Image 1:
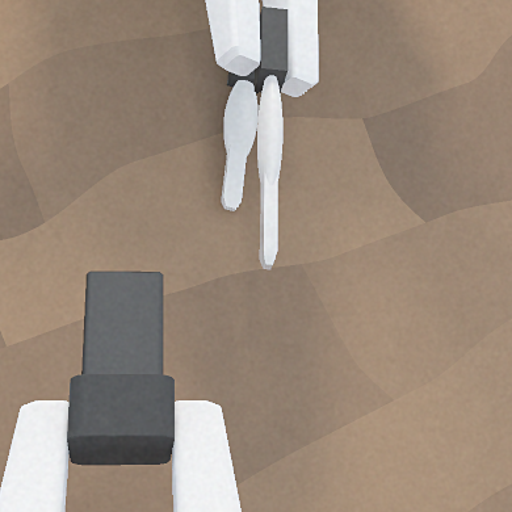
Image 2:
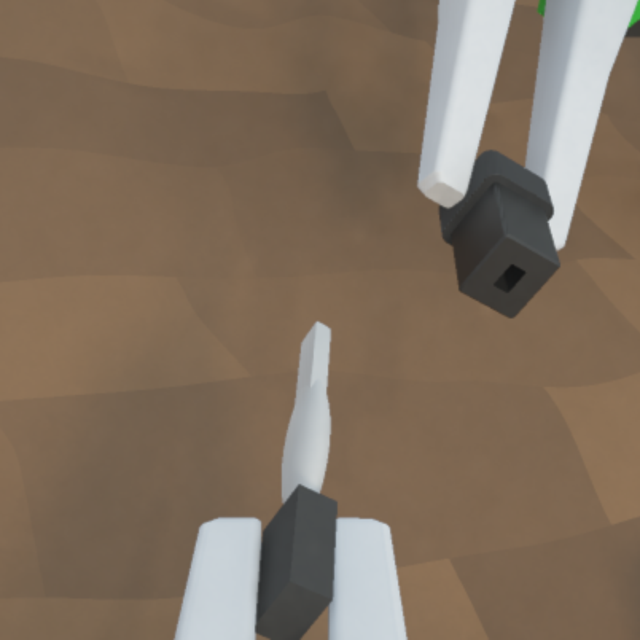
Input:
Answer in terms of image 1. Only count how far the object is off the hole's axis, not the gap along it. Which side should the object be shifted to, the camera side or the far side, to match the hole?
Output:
The camera side, 18.8 mm.
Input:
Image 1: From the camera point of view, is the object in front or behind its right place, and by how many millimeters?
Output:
Behind, 18.8 mm
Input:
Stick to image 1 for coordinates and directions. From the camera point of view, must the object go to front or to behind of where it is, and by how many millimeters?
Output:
To front, 18.8 mm
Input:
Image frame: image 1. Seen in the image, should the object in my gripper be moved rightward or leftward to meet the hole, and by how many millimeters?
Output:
Leftward, 23.1 mm
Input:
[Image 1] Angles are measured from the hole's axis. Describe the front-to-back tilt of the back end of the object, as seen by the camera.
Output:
Leaning toward the camera
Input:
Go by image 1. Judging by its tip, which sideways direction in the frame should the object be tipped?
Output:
Right
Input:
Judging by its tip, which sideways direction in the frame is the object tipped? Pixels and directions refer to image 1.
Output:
Left
